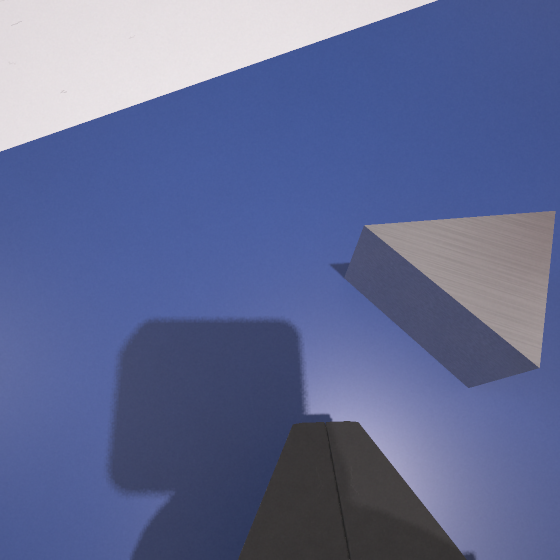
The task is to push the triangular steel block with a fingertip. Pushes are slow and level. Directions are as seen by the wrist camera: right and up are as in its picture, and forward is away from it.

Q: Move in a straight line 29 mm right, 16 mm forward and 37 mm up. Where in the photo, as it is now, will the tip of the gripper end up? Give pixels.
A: (422, 272)

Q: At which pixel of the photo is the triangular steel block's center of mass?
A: (454, 288)

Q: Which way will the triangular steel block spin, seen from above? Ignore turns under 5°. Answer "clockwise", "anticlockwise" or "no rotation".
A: clockwise

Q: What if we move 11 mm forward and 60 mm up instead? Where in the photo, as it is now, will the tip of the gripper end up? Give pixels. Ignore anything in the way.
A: (319, 183)

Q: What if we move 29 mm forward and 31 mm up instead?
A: (313, 290)
